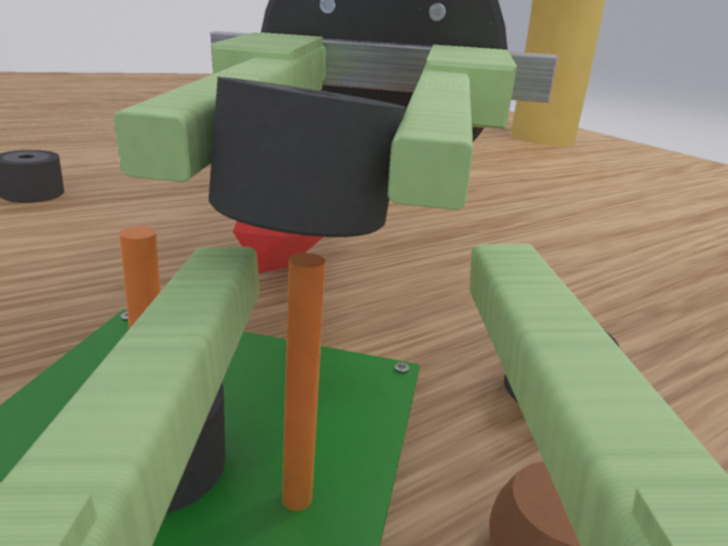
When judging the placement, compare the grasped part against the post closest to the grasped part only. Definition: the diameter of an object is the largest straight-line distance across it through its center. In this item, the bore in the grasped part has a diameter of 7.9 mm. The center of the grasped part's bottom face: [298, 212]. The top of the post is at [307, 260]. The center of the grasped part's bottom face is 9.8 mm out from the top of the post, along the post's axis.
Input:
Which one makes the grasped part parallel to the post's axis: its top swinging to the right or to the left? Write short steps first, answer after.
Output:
Leading end at [298, 212]
20 mm back along its center line: [312, 99]
If it were straight, that would be at [302, 99]
The difference has a component of 10.1 px to the right
At about 5.95 px/mm, that's 10.1 / 5.95 = 1.7 mm
Its top leans asin(1.7 / 20) = 5° that way, so its leading end points to the left
So: left

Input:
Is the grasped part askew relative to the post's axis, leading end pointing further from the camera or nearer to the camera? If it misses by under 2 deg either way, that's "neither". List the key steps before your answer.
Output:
Leading end at [298, 212]
20 mm back along its center line: [312, 99]
If it were straight, that would be at [302, 99]
The difference has a component of 2.0 px further from the camera
At about 0.93 px/mm, that's 2.0 / 0.93 = 2.2 mm
Its top leans asin(2.2 / 20) = 6° that way, so its leading end points nearer to the camera
So: nearer

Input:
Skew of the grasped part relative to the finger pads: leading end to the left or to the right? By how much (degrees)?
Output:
5 deg left

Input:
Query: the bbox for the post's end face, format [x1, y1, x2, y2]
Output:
[289, 252, 325, 267]

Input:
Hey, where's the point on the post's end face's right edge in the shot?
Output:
[325, 260]

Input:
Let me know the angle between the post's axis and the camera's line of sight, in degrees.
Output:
66

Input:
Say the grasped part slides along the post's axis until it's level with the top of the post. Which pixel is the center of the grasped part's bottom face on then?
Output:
[296, 261]
